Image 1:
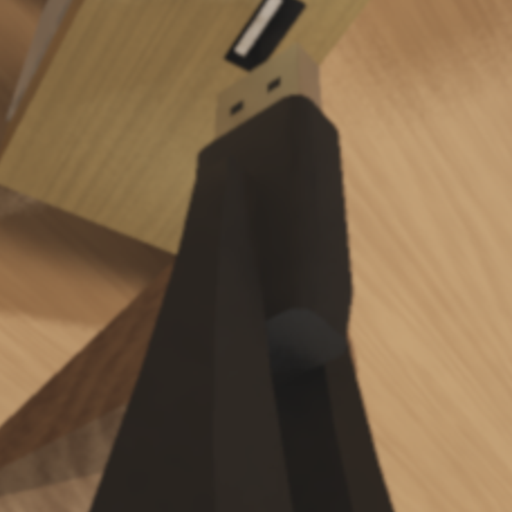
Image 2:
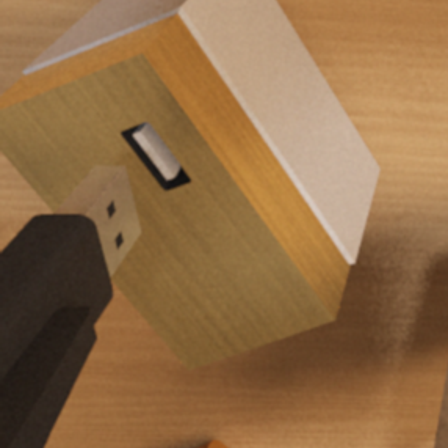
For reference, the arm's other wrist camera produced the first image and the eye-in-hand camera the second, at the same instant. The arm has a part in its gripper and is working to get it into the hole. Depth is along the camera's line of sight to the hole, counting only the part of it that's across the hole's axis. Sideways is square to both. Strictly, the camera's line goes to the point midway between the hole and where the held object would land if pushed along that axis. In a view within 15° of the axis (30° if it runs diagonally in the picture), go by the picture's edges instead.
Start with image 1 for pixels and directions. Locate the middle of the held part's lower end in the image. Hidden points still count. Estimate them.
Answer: (267, 80)
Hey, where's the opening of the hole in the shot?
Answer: (264, 32)
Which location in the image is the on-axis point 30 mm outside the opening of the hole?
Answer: (258, 196)
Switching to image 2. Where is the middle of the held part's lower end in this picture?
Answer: (118, 199)
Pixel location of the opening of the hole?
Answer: (156, 157)
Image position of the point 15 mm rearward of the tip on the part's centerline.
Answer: (61, 273)
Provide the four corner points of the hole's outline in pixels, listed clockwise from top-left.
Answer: (118, 132), (147, 120), (193, 181), (165, 192)
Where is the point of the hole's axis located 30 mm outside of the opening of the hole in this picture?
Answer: (54, 305)
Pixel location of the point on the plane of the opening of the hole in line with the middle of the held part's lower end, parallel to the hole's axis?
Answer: (152, 151)
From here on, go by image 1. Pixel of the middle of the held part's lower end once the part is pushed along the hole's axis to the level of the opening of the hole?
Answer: (268, 25)
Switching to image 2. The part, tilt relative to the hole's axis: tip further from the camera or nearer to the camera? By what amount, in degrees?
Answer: 1 degree further
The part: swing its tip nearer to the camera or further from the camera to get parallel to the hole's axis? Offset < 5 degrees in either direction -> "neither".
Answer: neither
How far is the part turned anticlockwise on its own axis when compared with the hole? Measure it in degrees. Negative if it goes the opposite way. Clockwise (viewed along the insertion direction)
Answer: -22
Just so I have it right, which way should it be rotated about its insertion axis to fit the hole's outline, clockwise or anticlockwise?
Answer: Anticlockwise
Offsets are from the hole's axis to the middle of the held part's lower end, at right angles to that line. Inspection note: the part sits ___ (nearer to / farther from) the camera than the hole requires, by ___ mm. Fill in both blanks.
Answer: Nearer to, 0.6 mm
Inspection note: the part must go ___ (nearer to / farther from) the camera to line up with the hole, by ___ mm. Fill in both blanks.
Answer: Farther from, 0.6 mm
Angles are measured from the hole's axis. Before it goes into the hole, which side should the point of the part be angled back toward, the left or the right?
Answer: It should be angled back toward the left.
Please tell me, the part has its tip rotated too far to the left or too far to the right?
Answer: Too far to the right.
